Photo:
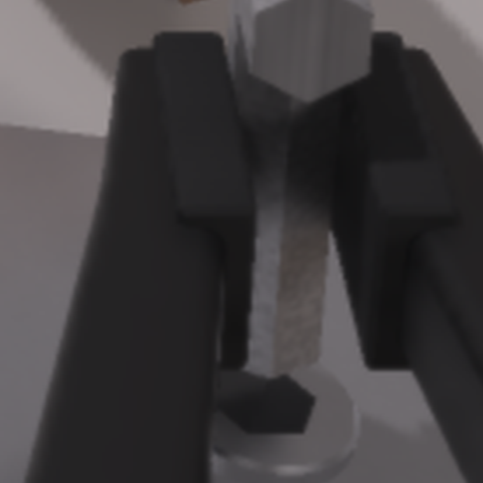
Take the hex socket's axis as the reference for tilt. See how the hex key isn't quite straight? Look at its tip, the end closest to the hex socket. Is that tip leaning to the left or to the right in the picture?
Right

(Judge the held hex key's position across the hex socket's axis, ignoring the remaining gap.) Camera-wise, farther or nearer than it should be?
Farther

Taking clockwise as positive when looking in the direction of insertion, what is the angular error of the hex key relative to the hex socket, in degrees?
-19°

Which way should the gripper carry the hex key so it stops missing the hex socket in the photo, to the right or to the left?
It should carry it to the right.

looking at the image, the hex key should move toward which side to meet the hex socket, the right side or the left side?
the right side
